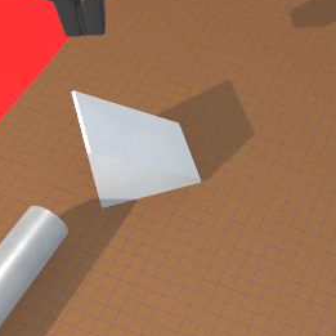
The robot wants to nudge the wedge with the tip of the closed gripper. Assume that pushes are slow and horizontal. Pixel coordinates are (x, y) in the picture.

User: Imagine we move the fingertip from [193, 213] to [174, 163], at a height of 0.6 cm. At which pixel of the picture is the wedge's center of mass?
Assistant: [124, 150]

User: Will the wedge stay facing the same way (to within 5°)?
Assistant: No.
